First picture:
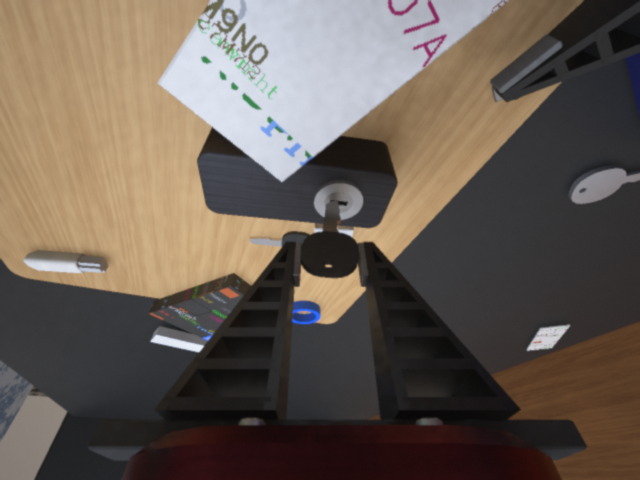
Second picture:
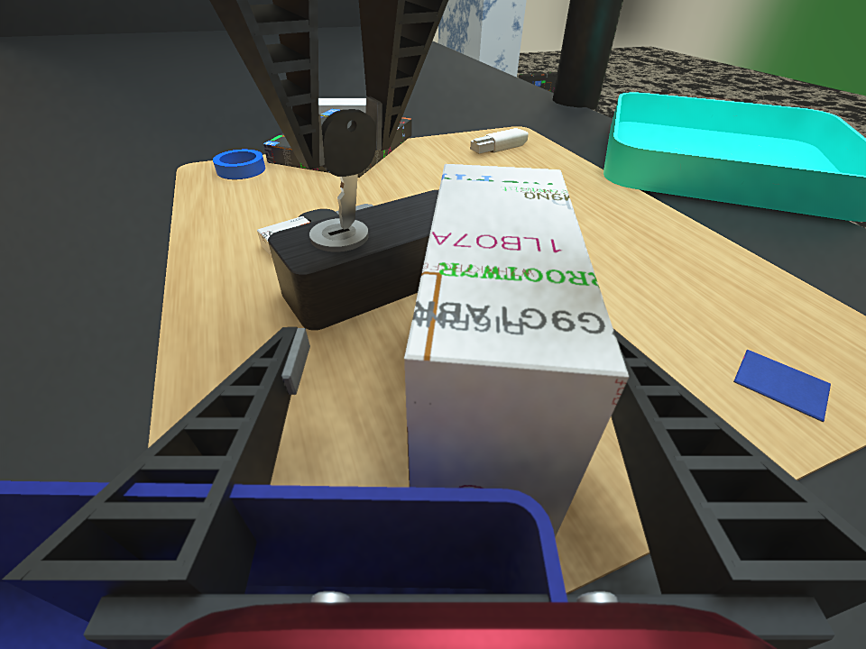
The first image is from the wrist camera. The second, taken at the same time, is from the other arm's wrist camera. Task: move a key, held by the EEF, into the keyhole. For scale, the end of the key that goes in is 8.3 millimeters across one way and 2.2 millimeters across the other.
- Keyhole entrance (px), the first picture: (338, 202)
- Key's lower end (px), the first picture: (334, 202)
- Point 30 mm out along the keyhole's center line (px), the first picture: (342, 249)
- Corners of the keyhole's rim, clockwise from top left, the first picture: (330, 199), (348, 201), (346, 206), (329, 204)
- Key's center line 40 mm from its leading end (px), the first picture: (328, 262)
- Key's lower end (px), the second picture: (344, 227)
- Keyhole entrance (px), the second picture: (339, 231)
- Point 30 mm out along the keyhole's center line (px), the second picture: (329, 160)
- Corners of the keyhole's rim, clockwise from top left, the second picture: (327, 233), (347, 227), (350, 230), (330, 236)
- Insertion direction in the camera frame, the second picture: [-0.02, 0.76, 0.65]
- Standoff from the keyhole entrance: 2 mm
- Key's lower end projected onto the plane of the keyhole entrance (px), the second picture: (345, 232)
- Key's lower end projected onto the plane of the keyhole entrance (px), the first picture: (334, 199)
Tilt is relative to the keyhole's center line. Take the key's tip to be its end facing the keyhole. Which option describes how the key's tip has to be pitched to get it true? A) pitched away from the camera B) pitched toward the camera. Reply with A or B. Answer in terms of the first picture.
B
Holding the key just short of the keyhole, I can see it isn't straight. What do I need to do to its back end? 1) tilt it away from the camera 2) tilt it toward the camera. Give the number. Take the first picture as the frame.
1
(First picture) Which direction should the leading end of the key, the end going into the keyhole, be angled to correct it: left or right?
left
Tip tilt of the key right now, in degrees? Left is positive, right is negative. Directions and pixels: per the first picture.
-6°
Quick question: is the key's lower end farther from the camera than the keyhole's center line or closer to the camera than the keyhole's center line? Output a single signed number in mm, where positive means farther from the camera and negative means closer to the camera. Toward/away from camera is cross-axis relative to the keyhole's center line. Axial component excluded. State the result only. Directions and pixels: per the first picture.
-2
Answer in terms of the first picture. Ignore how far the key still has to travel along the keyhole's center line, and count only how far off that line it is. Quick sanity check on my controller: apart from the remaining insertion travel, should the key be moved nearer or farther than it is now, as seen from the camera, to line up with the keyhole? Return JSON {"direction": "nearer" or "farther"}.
{"direction": "farther"}
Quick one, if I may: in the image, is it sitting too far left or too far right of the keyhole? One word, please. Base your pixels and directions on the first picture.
left
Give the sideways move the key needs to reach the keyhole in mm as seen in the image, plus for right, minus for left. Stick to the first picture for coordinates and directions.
+2 mm
